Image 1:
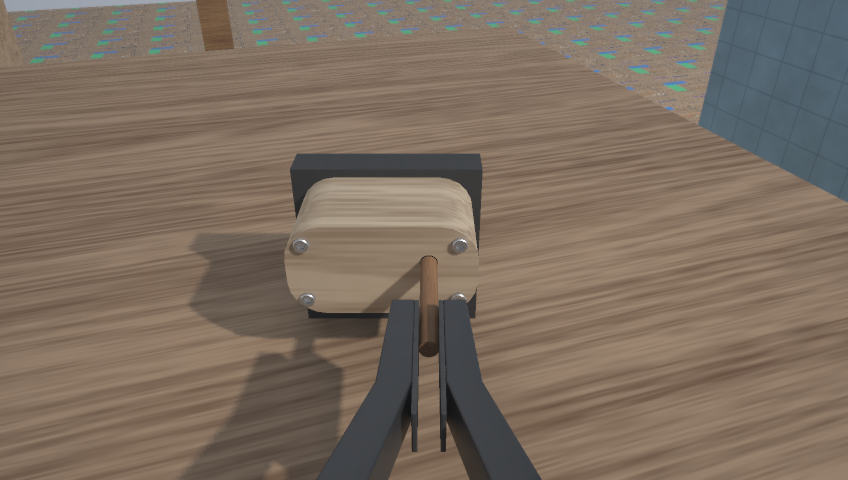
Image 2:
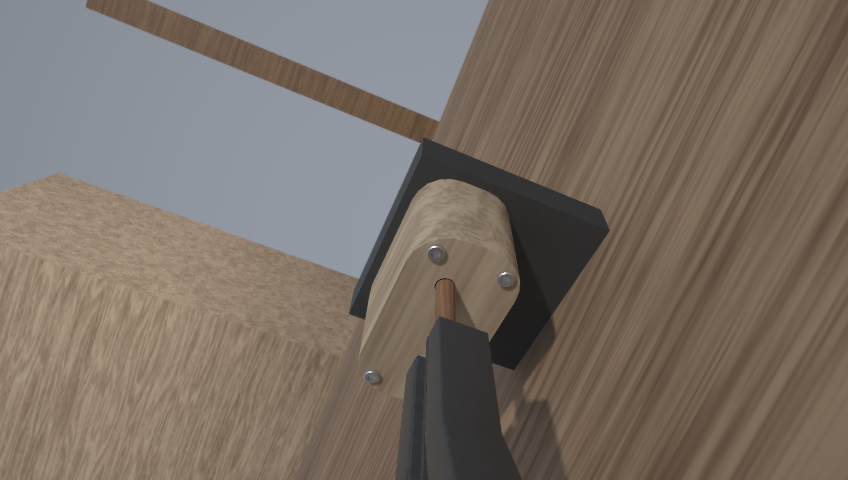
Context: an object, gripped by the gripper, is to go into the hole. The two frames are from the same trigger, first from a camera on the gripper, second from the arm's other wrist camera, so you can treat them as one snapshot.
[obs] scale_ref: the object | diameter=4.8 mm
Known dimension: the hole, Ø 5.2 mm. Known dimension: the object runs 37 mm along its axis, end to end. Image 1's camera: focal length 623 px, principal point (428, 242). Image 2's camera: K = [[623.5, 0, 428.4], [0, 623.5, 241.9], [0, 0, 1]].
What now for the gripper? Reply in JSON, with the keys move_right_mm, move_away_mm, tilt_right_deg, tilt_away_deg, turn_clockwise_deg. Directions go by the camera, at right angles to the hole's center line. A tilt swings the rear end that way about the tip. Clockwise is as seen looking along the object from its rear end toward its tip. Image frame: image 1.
{"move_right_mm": 0.0, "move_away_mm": 0.0, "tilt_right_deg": 0, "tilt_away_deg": 0, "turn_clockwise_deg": 0}
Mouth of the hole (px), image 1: (428, 263)
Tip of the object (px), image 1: (428, 263)
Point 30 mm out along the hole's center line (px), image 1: (428, 330)
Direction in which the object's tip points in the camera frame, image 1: [0.00, -0.52, 0.85]
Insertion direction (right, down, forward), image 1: [0.00, -0.52, 0.85]
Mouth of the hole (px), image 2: (445, 286)
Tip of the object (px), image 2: (445, 287)
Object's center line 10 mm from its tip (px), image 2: (445, 312)
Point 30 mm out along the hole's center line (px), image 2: (444, 371)
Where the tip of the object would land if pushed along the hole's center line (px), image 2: (445, 286)
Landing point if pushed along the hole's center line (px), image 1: (428, 263)

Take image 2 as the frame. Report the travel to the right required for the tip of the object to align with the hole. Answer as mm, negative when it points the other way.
0.0
